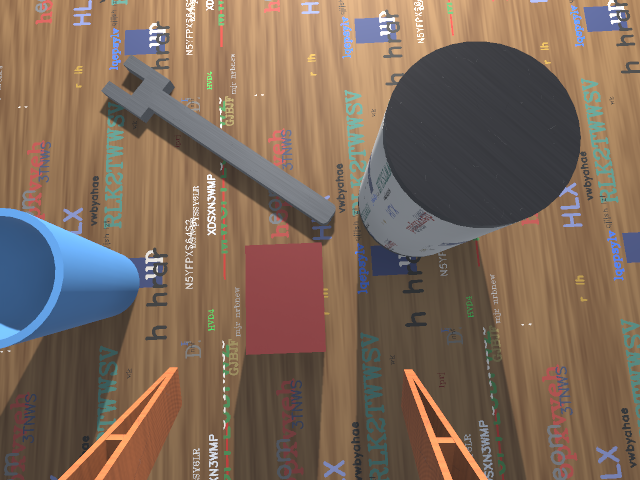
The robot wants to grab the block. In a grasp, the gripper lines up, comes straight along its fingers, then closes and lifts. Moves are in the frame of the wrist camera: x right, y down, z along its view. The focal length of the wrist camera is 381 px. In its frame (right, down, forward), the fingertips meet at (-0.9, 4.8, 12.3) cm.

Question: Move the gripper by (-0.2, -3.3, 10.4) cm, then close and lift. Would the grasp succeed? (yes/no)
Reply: yes

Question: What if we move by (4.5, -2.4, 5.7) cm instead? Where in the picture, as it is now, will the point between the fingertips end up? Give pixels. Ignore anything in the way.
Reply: (394, 290)

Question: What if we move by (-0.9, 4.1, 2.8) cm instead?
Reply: (274, 463)

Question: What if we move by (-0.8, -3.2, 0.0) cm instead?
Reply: (267, 288)

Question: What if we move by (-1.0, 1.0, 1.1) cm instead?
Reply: (266, 402)
